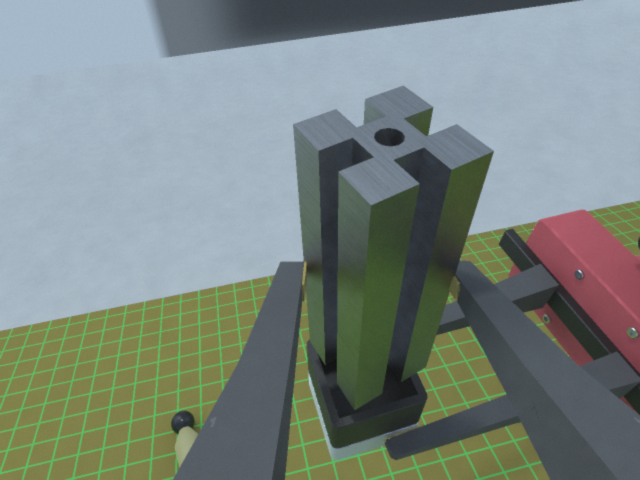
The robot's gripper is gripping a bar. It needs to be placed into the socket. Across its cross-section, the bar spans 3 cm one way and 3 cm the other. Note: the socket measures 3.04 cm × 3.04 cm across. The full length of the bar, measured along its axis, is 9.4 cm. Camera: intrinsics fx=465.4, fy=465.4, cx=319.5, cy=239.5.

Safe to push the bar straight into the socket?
No. Twist the bar 14 deg clockwise, as seen from its back end. Then slide it straight in.

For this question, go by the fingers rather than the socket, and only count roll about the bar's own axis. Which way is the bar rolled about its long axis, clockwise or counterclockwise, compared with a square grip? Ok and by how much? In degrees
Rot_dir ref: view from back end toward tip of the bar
31 deg counterclockwise
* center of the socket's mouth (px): (364, 368)
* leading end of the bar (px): (366, 353)
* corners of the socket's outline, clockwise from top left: (314, 344), (386, 325), (418, 394), (338, 418)
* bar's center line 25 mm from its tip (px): (370, 315)
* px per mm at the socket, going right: 2.7
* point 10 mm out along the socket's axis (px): (366, 355)
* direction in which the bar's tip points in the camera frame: [0.02, 0.67, 0.74]
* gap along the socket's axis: 11 mm
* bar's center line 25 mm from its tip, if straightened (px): (371, 315)
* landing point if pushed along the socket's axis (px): (364, 368)
